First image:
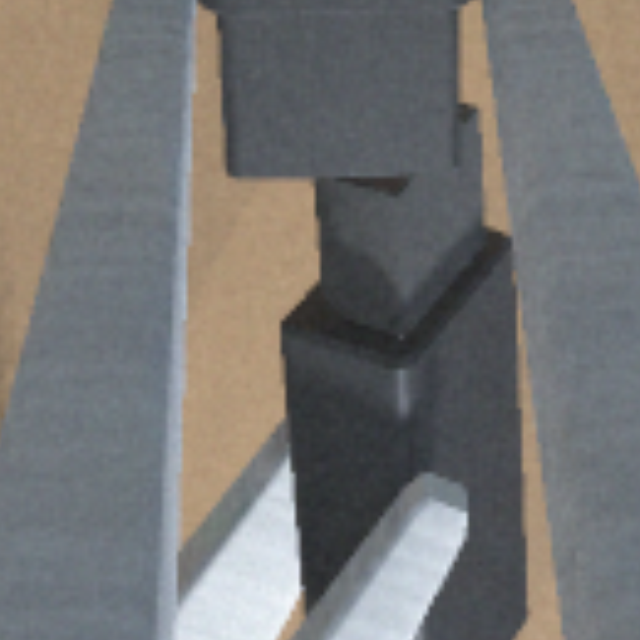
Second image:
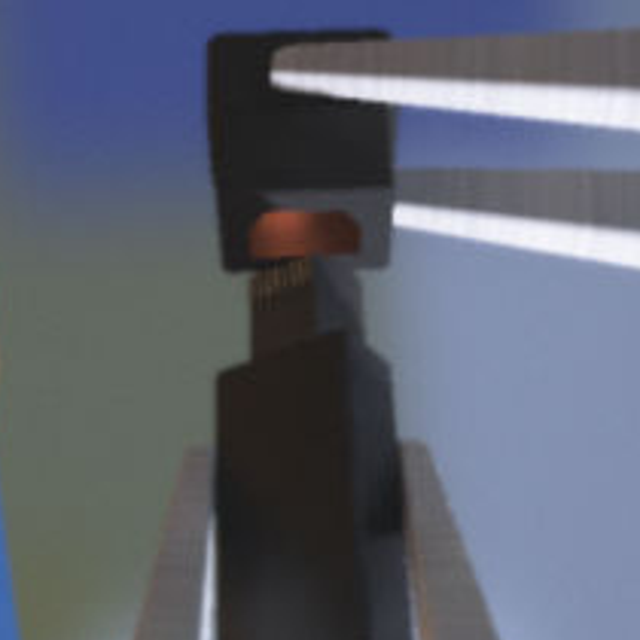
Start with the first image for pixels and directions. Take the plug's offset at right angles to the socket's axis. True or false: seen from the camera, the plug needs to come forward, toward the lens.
True

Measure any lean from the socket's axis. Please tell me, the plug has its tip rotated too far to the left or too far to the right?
Too far to the left.

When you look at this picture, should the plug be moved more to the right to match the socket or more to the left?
left
